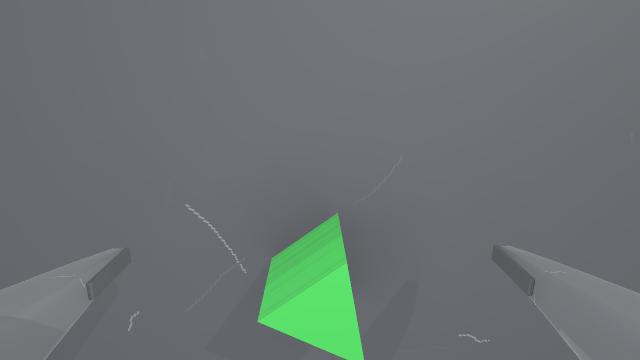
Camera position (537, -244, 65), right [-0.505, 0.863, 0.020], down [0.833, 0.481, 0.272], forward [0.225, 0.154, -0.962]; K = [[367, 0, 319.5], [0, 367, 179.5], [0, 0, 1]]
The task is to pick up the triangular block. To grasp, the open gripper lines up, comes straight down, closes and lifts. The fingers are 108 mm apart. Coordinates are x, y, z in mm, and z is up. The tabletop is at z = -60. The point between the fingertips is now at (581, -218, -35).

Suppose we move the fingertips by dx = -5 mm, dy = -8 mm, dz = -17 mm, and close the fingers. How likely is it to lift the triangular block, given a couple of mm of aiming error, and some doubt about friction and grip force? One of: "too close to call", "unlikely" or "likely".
unlikely
